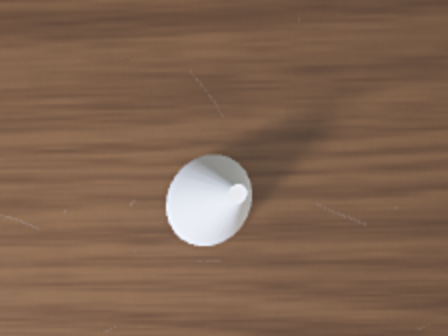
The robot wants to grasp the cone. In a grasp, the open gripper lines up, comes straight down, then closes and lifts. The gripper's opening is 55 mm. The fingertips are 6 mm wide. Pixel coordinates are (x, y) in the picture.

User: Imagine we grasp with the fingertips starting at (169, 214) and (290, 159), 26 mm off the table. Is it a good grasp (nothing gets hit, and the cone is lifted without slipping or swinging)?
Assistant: Yes.
